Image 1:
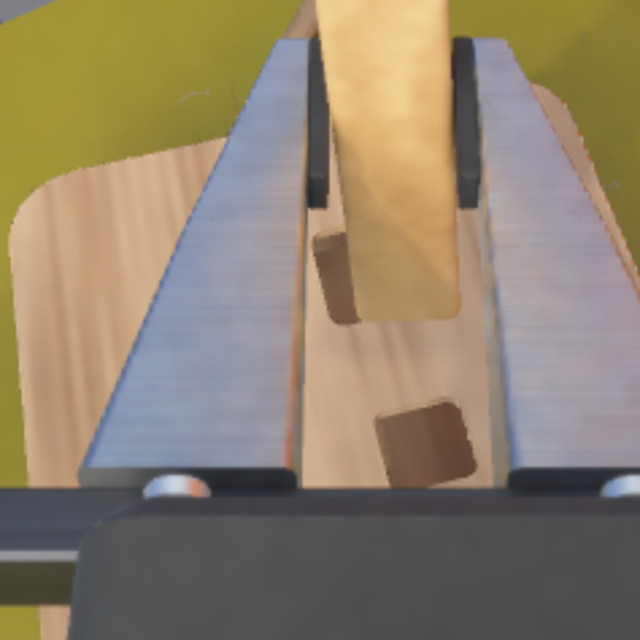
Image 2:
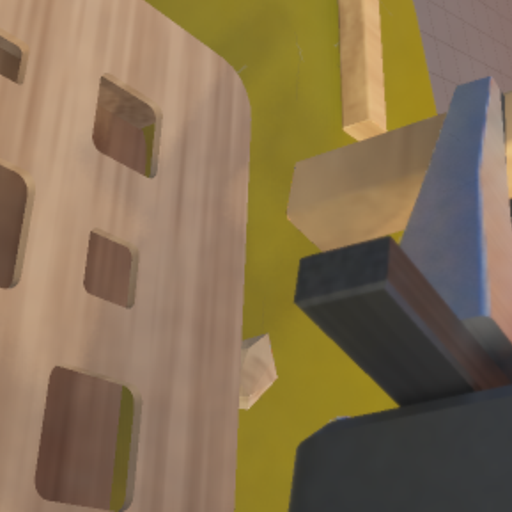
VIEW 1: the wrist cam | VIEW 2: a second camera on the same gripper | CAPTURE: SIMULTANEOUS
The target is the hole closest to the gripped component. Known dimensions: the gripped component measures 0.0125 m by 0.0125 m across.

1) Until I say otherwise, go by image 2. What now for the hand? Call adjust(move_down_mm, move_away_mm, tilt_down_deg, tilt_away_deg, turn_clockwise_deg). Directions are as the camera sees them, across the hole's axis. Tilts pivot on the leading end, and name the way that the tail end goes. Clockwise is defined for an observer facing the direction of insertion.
adjust(-0.3, 0.9, 0, 0, -13)
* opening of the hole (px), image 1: (425, 443)
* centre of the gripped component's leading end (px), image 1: (407, 278)
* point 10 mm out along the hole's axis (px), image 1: (422, 409)
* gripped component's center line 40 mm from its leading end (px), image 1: (389, 65)
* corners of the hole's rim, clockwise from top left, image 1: (371, 414), (456, 393), (480, 473), (392, 495)
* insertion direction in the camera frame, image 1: [0.07, 0.68, 0.73]
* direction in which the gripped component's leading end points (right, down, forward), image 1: [0.07, 0.68, 0.73]
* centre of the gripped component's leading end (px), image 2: (310, 207)
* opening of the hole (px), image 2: (112, 268)
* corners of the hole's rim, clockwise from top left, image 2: (91, 224), (140, 247), (133, 311), (82, 291)
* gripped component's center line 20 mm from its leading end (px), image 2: (411, 175)
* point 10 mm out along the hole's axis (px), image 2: (154, 255)
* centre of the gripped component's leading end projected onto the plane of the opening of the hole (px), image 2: (109, 270)
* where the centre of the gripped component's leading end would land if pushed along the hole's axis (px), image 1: (421, 448)
